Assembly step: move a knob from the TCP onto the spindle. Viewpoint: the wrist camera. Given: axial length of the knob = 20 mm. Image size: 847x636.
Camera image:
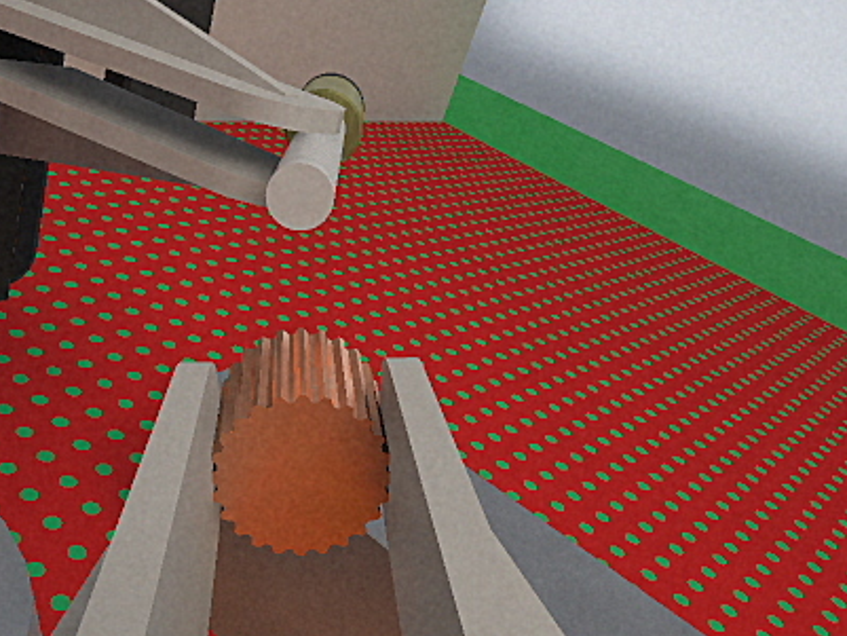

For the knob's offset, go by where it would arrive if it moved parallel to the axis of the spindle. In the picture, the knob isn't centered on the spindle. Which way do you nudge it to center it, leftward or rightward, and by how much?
Leftward, 6 mm
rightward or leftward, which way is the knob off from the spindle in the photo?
rightward
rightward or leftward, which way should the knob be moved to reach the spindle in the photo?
leftward
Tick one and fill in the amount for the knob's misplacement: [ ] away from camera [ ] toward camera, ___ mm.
Away from camera, 27 mm
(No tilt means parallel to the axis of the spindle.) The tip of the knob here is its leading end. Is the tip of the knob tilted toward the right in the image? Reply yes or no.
no
